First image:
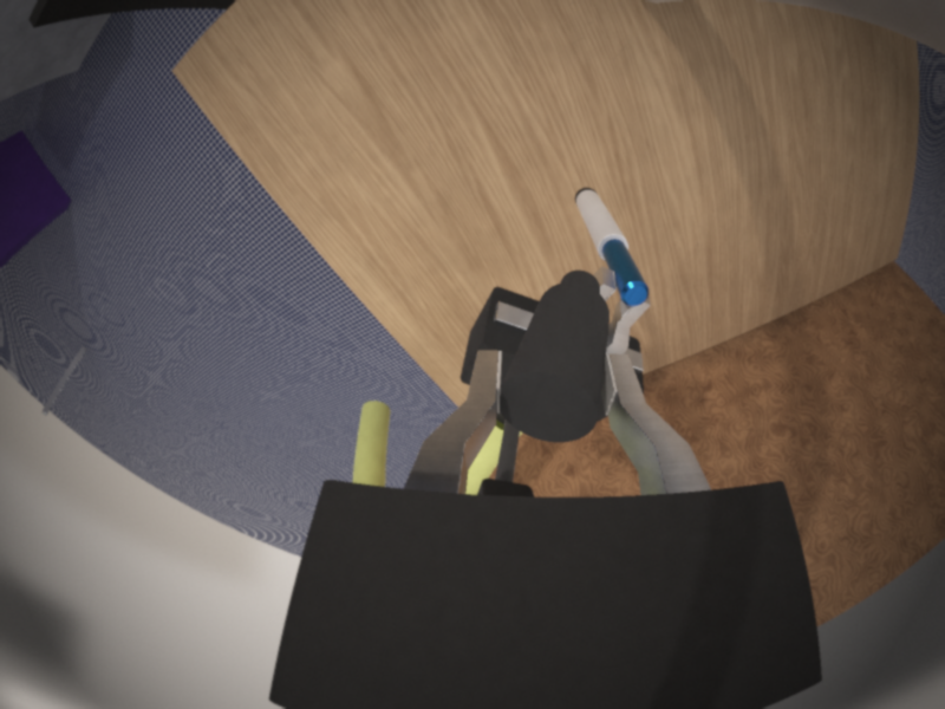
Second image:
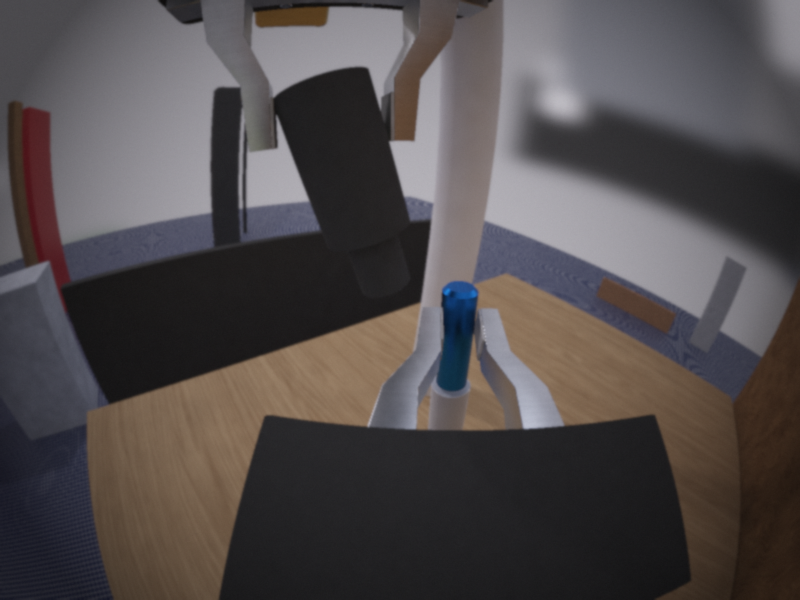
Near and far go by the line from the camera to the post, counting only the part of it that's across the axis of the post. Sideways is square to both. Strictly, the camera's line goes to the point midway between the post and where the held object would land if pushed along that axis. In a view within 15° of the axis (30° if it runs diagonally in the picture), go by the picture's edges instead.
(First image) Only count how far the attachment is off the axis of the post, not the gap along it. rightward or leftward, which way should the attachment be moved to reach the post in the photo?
rightward
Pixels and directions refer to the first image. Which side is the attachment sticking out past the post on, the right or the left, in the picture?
left
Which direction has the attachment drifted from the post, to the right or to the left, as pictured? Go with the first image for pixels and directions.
It has drifted to the left.
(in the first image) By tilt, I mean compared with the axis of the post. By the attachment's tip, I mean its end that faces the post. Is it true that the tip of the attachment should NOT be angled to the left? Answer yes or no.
no
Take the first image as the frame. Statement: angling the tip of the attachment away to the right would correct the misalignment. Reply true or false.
false
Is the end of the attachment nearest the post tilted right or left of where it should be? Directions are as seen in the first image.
right
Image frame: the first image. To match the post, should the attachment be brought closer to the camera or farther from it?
Farther
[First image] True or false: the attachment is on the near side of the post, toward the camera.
True
